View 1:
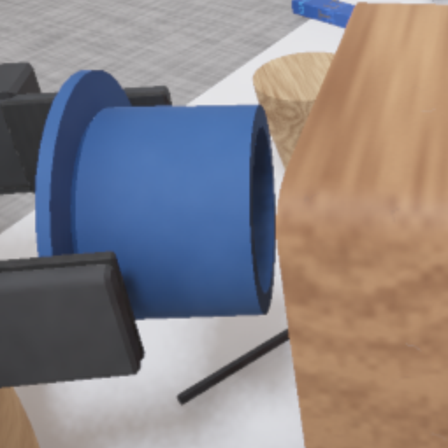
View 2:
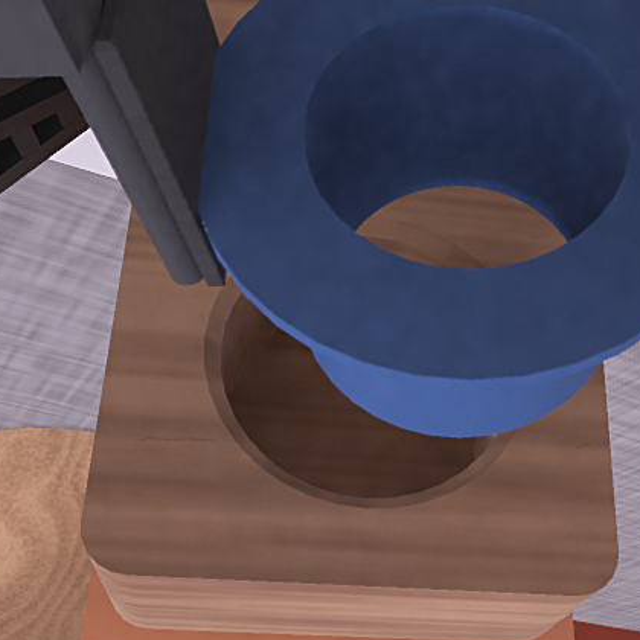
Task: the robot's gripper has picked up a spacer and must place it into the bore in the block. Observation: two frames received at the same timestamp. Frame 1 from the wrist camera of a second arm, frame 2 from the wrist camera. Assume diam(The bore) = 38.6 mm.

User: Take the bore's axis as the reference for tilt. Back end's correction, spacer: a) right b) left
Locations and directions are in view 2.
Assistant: a
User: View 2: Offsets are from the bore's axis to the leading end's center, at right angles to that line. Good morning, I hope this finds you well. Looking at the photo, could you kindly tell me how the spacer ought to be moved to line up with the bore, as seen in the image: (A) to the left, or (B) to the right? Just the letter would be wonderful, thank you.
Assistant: A
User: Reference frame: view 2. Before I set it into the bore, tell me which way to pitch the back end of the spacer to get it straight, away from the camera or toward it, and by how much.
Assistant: Away from the camera by 3.8°
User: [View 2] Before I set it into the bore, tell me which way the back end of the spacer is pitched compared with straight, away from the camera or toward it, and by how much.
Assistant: Toward the camera by 3.8°
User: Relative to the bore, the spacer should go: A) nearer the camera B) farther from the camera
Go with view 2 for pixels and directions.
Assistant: A
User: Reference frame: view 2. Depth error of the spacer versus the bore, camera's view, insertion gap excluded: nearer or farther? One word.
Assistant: farther
